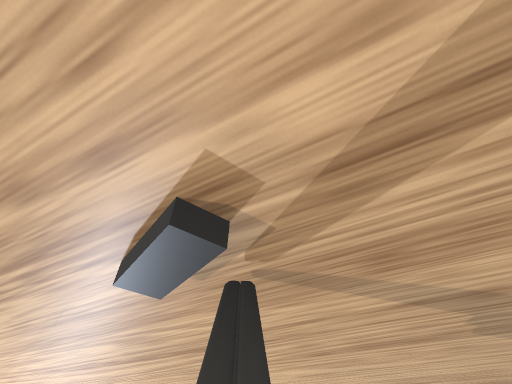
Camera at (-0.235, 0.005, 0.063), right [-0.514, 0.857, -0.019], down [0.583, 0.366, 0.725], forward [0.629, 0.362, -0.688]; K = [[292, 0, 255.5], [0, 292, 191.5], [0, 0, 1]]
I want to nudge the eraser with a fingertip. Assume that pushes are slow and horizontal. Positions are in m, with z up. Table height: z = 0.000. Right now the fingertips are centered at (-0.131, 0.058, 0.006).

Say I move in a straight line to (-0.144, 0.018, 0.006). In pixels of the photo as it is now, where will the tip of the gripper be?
(156, 240)

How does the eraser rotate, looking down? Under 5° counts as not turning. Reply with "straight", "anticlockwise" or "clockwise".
anticlockwise
